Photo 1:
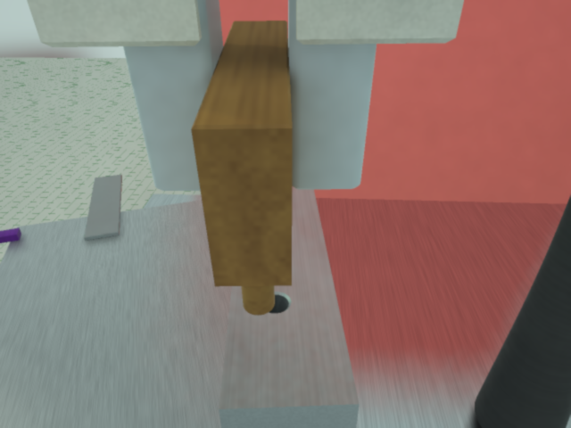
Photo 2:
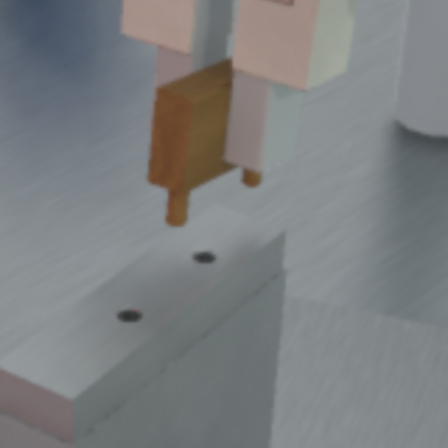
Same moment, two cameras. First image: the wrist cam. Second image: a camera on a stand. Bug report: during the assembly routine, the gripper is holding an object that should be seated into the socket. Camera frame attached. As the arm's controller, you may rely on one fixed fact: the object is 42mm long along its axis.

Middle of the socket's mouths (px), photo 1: (274,255)
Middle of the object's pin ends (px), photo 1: (262,238)
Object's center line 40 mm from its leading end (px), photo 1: (254,67)
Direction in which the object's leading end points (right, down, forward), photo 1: [0.01, 0.80, 0.59]
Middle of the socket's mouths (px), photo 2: (167,284)
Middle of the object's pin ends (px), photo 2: (214,203)
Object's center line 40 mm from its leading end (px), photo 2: (230,75)
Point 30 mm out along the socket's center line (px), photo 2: (171,196)
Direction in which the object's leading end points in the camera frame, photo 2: [-0.07, 0.84, 0.54]
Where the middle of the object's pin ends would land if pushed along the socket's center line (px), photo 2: (211,259)
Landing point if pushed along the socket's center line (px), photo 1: (265,301)
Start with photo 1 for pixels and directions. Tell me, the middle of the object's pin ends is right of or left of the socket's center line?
Left
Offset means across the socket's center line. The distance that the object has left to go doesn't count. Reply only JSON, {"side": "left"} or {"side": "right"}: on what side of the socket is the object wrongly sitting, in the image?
{"side": "left"}
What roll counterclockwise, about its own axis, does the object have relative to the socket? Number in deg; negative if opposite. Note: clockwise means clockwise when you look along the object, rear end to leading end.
-2
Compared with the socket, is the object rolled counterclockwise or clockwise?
Clockwise
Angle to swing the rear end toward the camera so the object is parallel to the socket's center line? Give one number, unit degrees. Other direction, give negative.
-6
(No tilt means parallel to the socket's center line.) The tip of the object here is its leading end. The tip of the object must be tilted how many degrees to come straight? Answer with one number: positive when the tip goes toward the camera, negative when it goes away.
+6°
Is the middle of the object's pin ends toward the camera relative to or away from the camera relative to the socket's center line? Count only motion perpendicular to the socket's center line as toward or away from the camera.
Toward
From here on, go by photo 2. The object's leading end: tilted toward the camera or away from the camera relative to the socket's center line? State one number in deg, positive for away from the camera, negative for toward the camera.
-5
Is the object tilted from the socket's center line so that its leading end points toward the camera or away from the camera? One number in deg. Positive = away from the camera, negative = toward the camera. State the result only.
-5
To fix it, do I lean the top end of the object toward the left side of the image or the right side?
Left side
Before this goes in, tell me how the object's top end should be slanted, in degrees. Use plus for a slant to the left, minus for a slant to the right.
+3°
